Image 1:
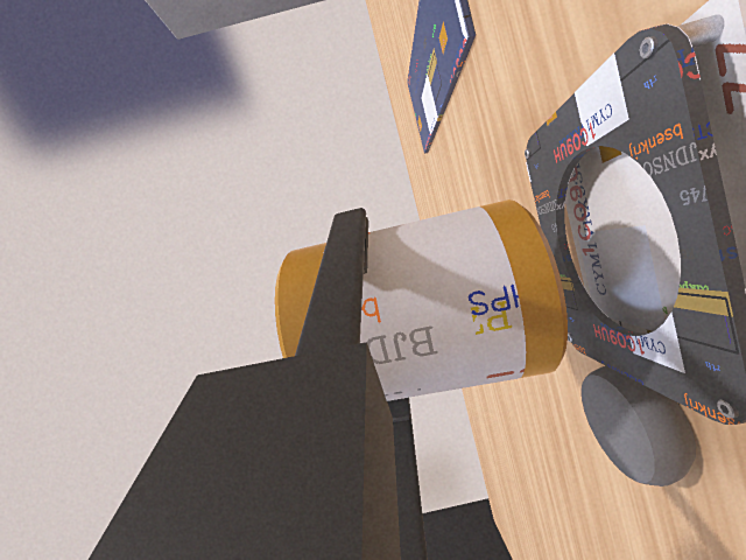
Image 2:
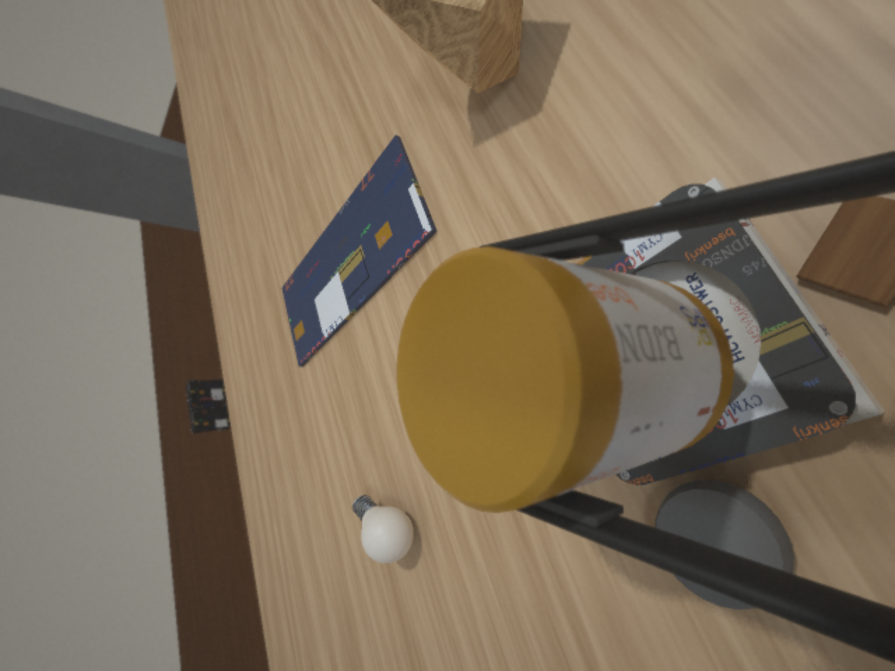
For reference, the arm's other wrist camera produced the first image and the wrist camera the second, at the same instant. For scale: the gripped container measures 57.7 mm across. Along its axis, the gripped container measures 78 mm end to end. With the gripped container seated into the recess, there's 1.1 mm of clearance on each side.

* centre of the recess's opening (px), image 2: (664, 341)
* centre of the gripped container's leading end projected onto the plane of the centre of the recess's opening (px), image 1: (602, 266)
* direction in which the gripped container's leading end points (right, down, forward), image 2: [0.77, 0.01, 0.64]
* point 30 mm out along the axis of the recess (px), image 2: (626, 341)
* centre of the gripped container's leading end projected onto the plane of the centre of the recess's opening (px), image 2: (668, 363)
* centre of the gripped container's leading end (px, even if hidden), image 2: (638, 365)
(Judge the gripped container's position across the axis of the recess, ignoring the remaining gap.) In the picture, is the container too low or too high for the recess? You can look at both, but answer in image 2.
It's too low in the picture.
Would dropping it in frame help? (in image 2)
No
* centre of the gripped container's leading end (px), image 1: (528, 284)
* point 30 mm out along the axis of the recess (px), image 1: (507, 265)
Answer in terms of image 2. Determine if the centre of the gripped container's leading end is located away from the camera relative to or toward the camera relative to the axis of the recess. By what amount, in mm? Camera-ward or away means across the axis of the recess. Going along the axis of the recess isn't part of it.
toward, 0.5 mm
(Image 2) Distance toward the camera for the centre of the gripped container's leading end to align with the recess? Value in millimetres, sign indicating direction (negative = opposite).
-0.5
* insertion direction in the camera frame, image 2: [0.75, 0.01, 0.67]
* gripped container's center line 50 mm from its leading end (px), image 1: (383, 313)
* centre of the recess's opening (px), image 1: (602, 243)
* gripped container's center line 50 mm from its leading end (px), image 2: (543, 372)
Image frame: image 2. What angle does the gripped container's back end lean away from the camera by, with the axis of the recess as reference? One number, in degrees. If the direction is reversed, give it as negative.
2
